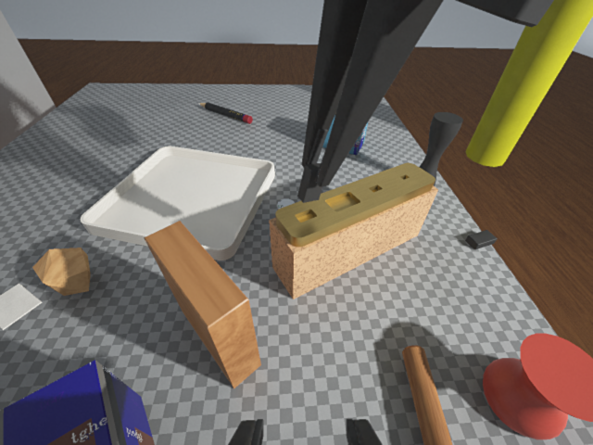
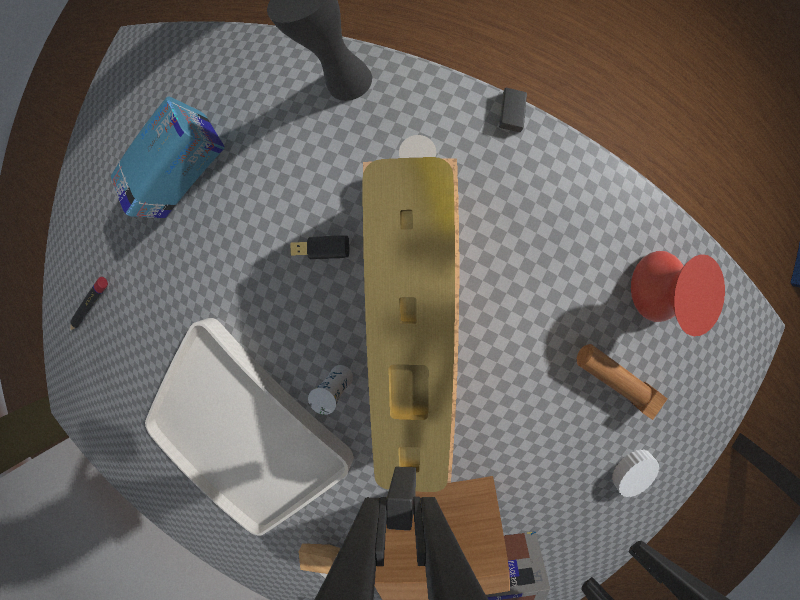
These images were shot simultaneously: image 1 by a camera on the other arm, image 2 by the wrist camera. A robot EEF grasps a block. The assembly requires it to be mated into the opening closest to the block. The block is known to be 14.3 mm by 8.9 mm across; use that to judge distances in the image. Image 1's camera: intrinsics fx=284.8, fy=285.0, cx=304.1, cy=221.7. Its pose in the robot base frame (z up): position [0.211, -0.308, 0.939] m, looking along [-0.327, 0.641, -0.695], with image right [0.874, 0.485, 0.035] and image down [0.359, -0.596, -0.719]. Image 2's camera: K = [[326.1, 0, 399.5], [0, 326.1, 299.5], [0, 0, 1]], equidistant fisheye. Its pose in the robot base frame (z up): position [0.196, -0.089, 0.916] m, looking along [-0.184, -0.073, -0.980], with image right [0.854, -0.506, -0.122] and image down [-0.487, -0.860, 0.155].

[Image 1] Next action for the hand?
Swing the block's back end 10° left and 5° closer to the camera, pivoting on its leading end. Move the block 0.8 mm left and 0.6 mm closer to the camera. Then push it straight in.

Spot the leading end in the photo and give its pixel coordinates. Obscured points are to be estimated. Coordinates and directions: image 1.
(308, 198)

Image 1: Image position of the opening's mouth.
(306, 215)

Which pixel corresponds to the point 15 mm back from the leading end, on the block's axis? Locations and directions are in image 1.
(312, 180)

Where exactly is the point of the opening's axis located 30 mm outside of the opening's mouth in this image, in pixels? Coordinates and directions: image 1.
(307, 183)

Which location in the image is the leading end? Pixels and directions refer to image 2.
(405, 480)

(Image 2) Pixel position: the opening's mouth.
(409, 460)

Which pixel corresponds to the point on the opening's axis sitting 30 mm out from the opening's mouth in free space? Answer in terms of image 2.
(401, 504)

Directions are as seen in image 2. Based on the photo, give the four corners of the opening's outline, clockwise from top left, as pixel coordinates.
(398, 446), (419, 447), (419, 472), (399, 471)

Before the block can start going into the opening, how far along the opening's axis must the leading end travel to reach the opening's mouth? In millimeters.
16.5 mm

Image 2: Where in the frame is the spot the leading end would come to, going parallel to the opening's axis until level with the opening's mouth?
(409, 458)

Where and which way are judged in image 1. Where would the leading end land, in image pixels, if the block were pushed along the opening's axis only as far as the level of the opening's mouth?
(307, 215)
